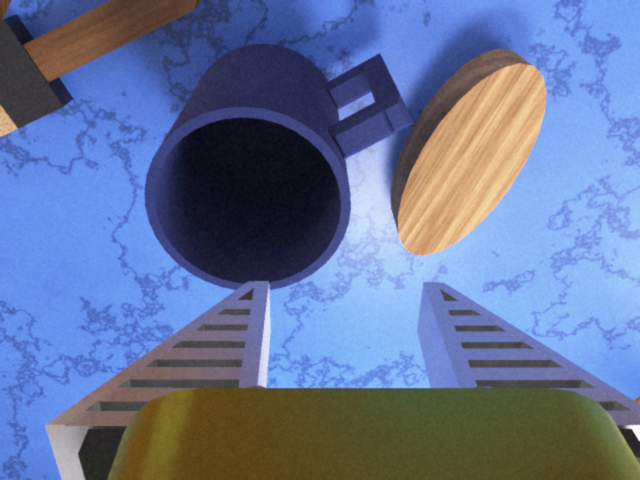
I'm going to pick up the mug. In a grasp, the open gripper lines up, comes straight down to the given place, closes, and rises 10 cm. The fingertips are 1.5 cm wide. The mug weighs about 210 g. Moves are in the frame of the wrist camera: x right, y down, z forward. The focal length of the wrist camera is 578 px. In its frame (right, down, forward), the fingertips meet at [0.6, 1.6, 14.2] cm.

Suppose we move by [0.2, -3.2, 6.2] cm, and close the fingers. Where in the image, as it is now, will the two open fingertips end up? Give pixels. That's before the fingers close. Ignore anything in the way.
[291, 195] and [395, 196]

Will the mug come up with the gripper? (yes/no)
yes
